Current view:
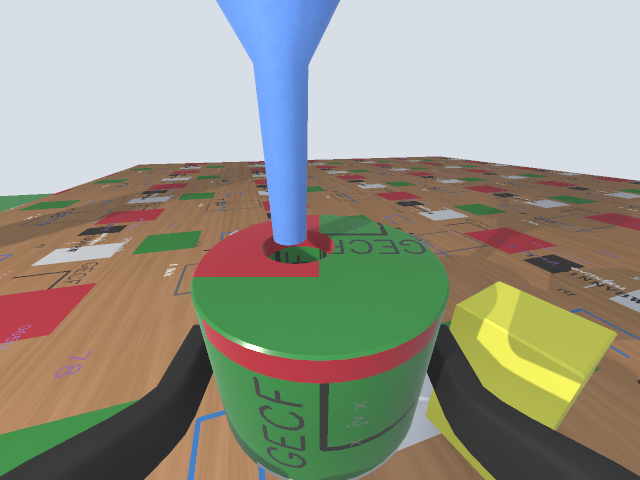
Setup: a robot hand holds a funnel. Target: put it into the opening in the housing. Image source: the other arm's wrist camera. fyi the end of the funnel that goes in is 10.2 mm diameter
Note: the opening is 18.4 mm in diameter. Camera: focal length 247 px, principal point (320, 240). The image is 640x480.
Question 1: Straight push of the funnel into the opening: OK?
Yes. It's lined up and straight, so guide it straight in.
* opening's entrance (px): (298, 244)
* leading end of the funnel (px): (290, 237)
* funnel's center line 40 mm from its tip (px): (279, 37)
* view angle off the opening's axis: 63 degrees
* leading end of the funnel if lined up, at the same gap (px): (298, 237)
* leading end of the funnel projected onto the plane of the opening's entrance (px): (290, 244)
